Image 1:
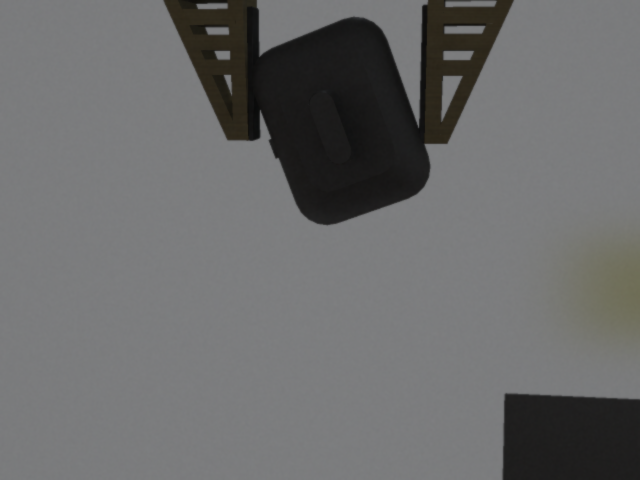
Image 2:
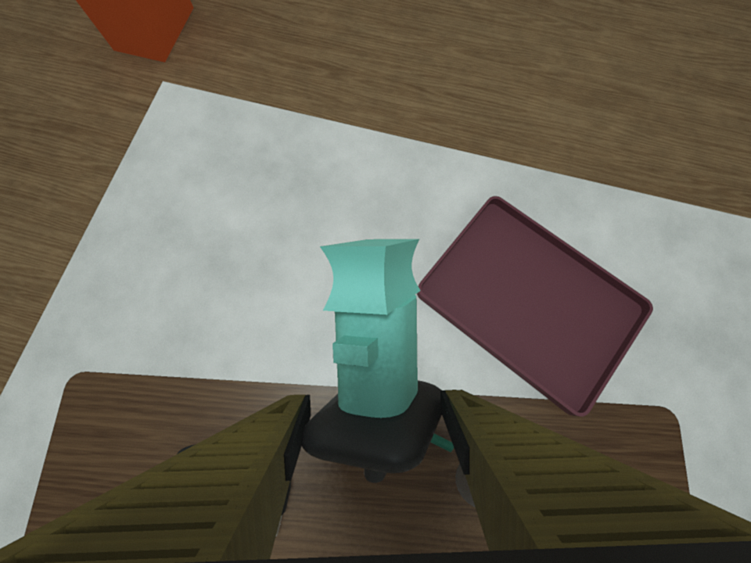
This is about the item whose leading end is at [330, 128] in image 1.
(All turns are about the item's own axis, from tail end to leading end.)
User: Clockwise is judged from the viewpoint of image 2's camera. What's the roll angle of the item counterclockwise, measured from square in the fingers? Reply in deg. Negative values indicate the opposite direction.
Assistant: -21
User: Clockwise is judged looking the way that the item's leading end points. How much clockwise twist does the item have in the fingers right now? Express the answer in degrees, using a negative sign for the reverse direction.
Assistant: 21
